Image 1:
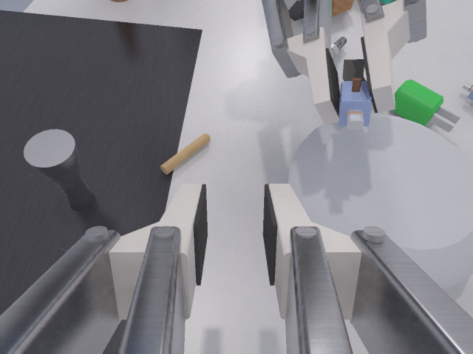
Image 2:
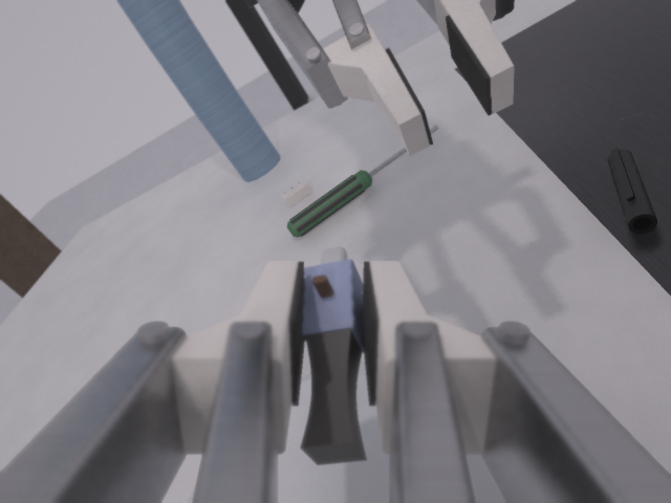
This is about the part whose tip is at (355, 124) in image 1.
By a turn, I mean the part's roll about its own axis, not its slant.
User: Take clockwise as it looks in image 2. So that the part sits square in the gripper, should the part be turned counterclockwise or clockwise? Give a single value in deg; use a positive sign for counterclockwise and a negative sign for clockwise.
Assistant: -17

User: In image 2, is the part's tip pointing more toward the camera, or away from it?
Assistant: away

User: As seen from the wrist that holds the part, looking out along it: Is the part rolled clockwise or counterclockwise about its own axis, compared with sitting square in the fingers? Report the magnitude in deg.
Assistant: counterclockwise, 17 deg

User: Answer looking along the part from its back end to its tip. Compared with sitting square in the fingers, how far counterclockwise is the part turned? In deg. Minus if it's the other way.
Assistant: +17
